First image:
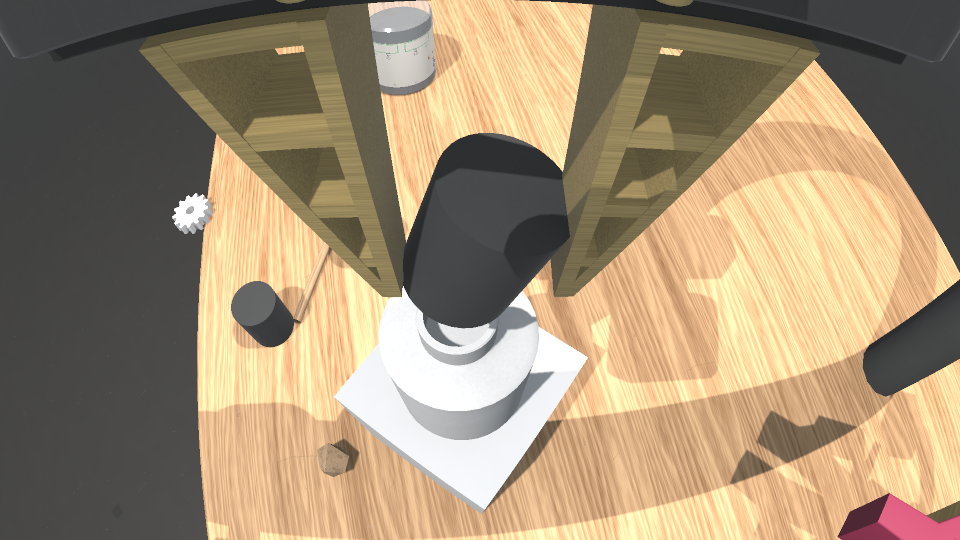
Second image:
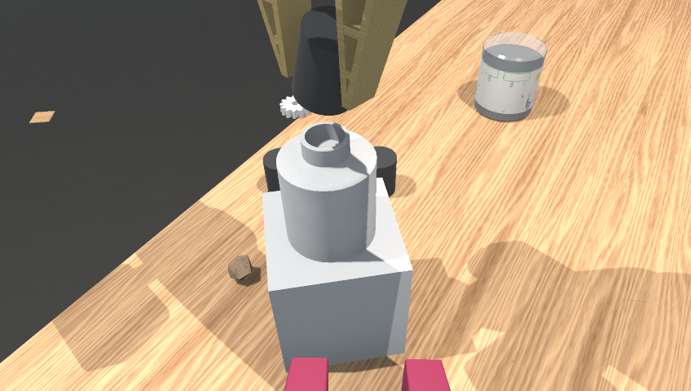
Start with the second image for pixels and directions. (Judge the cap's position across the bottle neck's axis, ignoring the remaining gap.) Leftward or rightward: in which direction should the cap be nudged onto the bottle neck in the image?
Leftward
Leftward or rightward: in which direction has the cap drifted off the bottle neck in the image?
Rightward
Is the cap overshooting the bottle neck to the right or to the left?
right
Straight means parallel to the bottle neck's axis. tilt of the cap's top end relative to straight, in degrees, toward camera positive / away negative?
+14°
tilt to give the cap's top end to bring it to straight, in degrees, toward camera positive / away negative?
-14°
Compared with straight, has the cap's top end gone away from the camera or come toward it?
Toward
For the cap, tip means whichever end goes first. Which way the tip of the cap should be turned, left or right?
It should be turned to the right.
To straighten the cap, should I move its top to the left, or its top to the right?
Top to the left
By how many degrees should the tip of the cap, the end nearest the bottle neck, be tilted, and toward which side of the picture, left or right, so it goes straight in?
12° to the right
